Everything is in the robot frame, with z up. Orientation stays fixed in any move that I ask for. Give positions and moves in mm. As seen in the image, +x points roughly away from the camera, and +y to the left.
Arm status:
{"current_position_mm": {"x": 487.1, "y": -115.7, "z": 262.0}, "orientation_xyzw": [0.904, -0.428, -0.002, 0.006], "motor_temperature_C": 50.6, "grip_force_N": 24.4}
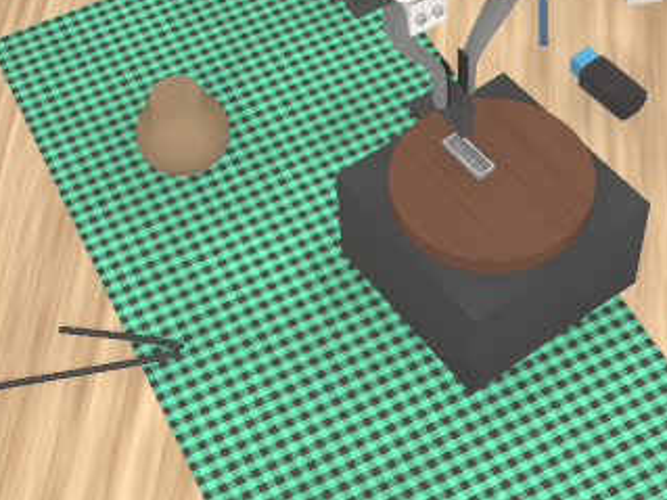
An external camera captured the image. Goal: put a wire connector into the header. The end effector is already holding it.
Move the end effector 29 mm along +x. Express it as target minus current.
{"x": 29.0, "y": 0.0, "z": 0.0}
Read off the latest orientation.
[0.904, -0.428, -0.002, 0.006]
